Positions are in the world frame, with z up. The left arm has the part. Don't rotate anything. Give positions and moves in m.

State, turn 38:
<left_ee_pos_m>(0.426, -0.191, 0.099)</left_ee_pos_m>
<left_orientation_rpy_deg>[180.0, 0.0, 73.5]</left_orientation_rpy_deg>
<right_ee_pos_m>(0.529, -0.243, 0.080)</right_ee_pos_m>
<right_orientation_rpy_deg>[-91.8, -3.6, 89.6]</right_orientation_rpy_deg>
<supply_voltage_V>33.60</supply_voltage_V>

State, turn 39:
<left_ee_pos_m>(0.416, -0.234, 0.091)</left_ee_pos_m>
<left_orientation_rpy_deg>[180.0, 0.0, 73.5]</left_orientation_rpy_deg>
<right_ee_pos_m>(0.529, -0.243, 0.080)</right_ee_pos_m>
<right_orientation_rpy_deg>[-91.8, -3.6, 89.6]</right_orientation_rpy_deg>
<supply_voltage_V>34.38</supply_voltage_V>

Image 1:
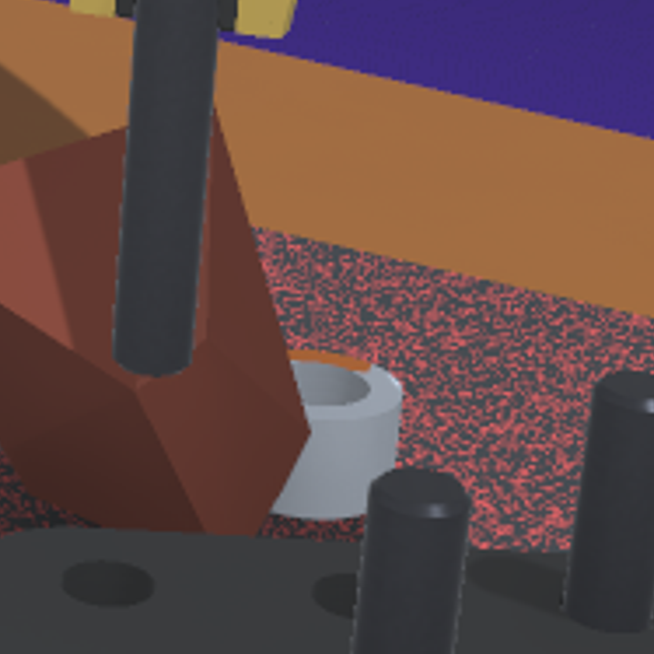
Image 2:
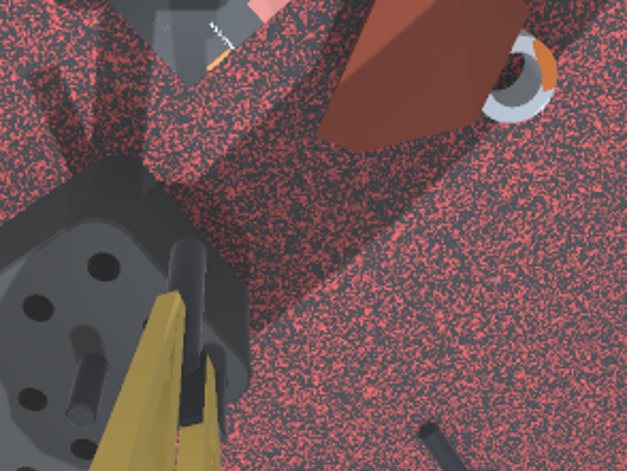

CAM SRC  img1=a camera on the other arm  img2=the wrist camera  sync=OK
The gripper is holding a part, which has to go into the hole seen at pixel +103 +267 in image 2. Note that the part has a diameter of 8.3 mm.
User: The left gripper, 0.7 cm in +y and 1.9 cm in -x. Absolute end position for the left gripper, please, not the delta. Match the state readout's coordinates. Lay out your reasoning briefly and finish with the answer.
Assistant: Now at (0.416, -0.234, 0.091)
Move by (-0.019, 0.007, 0.000)
x: 0.416 - 0.019 = 0.397
y: -0.234 + 0.007 = -0.227
z: 0.091 + 0.000 = 0.091
So: (0.397, -0.227, 0.091)

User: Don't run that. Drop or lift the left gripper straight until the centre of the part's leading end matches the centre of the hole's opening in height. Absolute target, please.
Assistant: (0.416, -0.234, 0.079)
